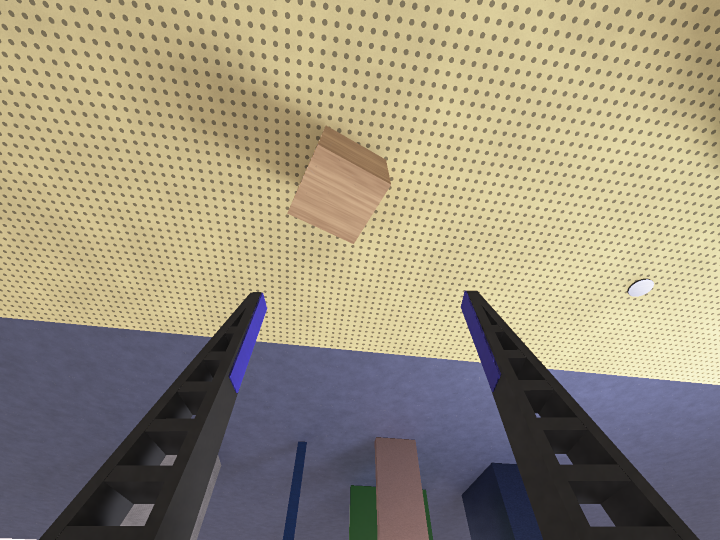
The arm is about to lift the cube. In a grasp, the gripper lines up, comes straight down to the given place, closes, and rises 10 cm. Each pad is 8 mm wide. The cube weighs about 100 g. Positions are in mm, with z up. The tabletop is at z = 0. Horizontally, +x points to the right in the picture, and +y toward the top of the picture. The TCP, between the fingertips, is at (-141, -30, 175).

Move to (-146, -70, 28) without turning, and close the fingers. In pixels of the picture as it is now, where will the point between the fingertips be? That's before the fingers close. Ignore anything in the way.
(356, 215)

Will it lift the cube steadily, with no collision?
No.
